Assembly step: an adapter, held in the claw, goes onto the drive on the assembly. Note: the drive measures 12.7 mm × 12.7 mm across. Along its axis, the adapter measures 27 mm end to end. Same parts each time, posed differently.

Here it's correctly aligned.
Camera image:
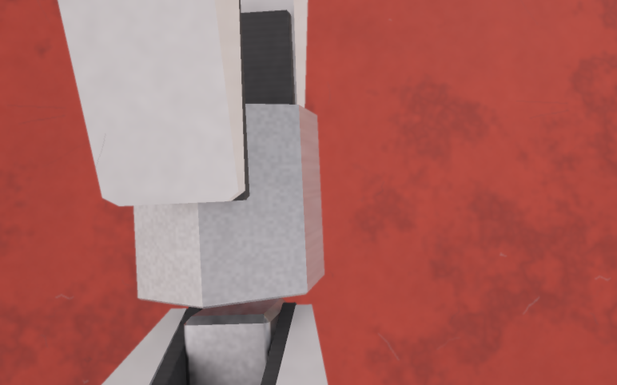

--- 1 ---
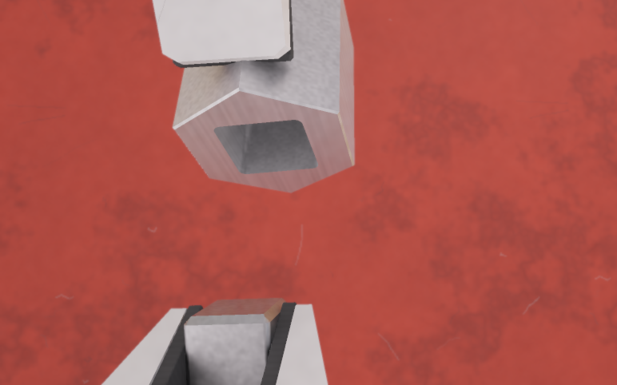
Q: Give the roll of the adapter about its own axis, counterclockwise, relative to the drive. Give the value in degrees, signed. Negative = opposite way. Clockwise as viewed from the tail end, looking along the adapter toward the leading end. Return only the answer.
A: -1
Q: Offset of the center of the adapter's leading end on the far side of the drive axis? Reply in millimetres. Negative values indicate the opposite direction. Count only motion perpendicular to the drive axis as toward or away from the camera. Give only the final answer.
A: -1

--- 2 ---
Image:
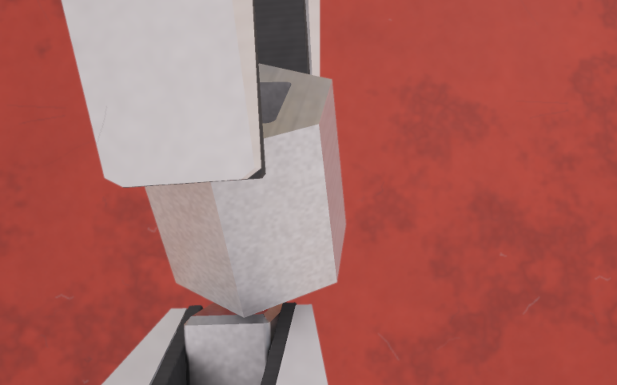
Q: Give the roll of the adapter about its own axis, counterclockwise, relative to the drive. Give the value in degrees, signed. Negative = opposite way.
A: 0
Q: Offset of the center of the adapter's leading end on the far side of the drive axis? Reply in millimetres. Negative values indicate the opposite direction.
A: 3

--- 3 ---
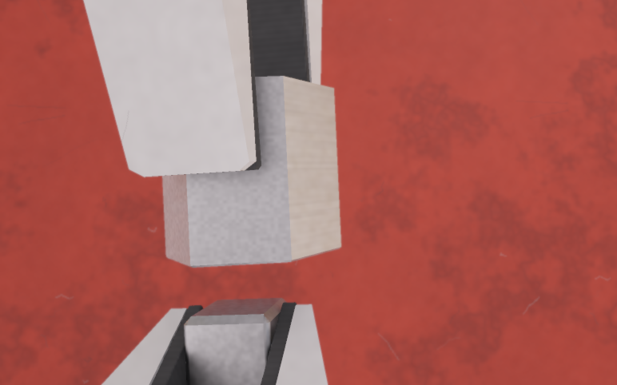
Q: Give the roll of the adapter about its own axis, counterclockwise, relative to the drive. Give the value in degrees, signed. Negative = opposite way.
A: -22
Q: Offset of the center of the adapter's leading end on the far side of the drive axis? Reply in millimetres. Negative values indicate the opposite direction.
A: 5

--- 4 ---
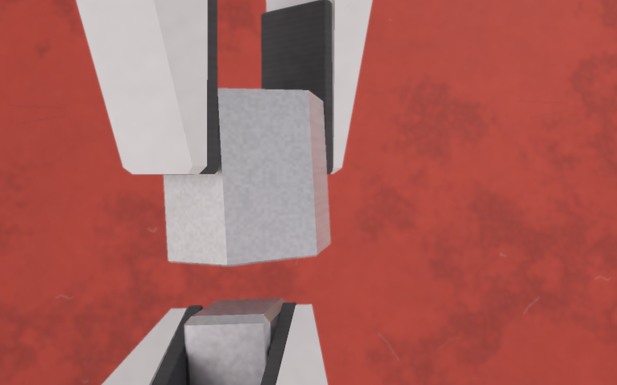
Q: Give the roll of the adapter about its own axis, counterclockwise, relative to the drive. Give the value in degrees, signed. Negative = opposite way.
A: 0
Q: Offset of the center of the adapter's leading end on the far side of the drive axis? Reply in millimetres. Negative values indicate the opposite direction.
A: 11

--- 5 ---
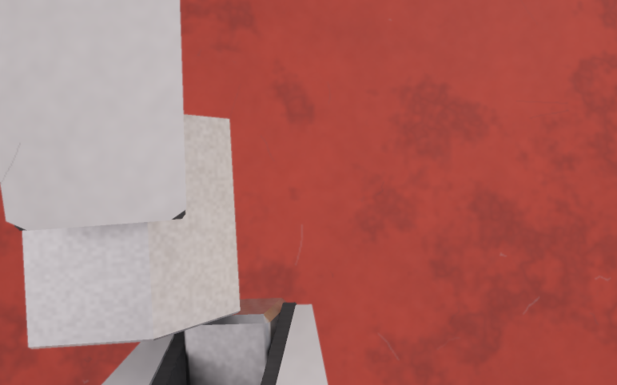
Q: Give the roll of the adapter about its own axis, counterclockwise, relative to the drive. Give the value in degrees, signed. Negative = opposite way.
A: 35
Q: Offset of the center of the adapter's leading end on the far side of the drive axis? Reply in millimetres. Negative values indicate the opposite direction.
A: -6

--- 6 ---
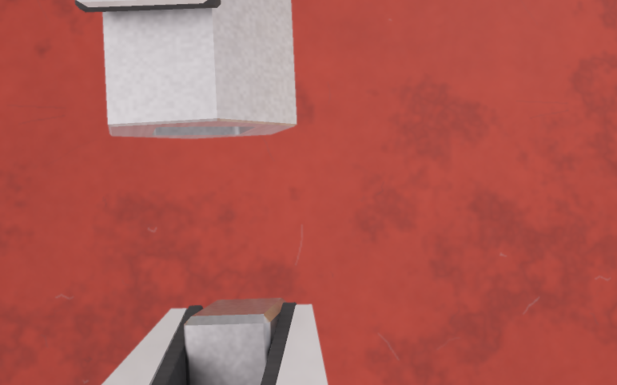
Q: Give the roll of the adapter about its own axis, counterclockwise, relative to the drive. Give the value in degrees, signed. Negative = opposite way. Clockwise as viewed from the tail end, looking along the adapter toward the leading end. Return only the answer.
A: 29
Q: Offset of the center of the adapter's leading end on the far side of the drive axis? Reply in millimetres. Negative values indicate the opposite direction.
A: -3

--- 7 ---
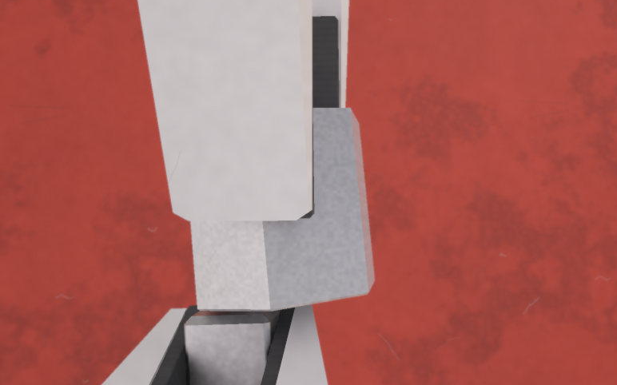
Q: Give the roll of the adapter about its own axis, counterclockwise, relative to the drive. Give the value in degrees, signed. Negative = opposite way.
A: 1
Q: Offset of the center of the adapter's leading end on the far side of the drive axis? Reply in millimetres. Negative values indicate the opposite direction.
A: -2
